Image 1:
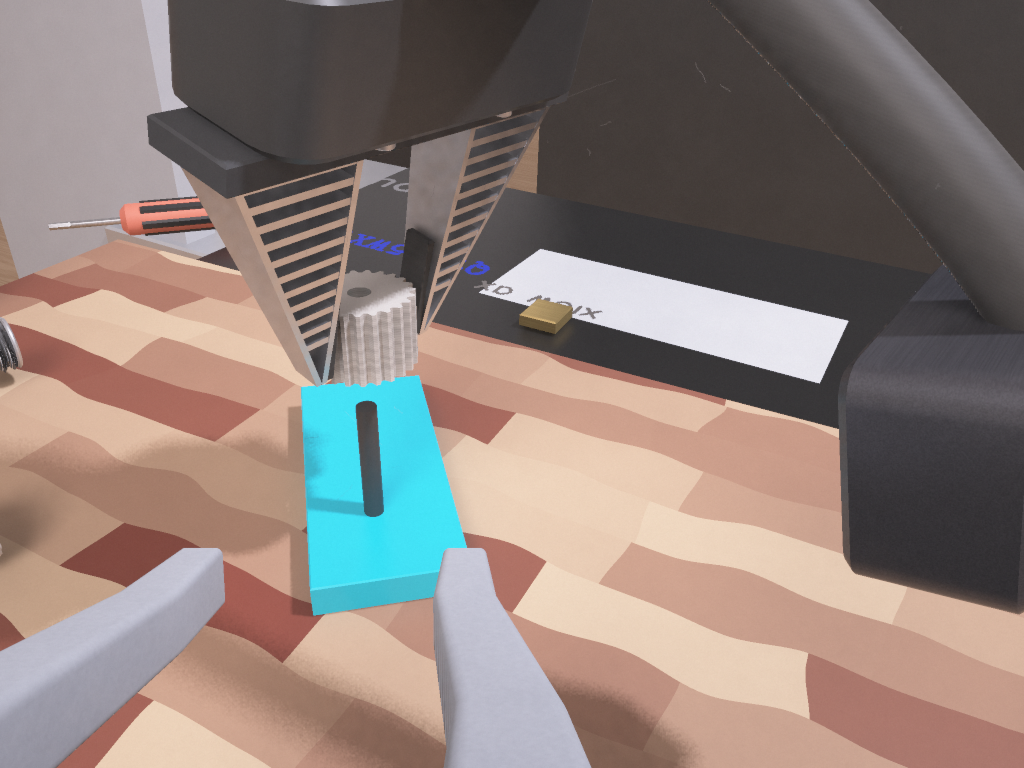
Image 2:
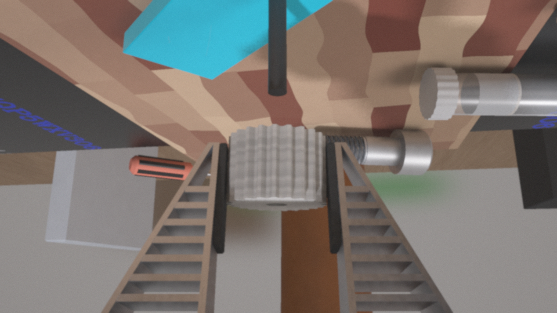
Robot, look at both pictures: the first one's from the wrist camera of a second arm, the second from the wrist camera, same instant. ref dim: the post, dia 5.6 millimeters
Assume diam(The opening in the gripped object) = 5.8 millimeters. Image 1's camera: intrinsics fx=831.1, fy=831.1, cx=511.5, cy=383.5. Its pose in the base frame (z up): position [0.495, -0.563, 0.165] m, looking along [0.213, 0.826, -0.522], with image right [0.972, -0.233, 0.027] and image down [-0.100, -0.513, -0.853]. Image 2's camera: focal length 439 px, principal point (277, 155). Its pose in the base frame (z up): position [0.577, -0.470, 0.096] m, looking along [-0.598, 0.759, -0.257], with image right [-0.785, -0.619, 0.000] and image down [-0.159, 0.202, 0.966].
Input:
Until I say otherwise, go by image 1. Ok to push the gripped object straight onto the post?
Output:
Yes. It's lined up and straight, so slide it straight on.
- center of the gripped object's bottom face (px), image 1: (364, 359)
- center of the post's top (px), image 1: (366, 406)
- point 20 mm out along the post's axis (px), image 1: (360, 339)
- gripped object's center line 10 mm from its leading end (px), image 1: (361, 323)
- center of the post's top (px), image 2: (277, 92)
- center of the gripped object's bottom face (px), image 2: (277, 139)
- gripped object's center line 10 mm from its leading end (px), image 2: (276, 174)
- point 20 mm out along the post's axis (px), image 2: (277, 159)
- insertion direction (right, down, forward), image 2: [0.00, -0.97, 0.26]
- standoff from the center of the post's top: 14 mm
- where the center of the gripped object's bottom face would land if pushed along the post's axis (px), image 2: (277, 91)
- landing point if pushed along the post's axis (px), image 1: (367, 407)
